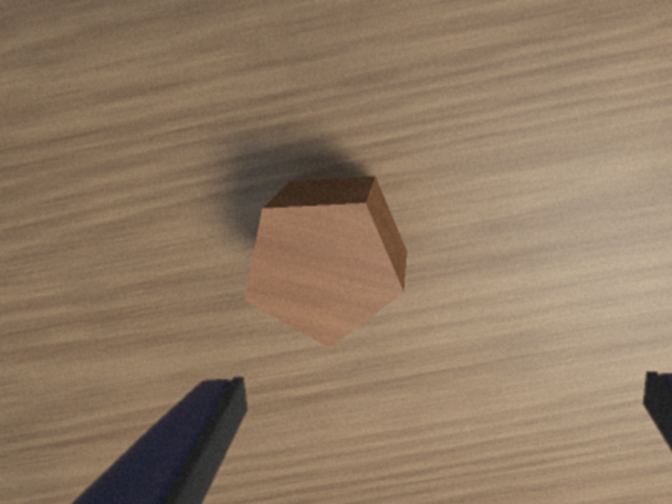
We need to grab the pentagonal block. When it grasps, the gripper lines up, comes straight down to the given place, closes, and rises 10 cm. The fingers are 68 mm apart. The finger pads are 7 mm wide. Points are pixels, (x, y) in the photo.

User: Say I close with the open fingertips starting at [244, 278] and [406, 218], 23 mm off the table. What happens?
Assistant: It's held firmly, and lifts cleanly.
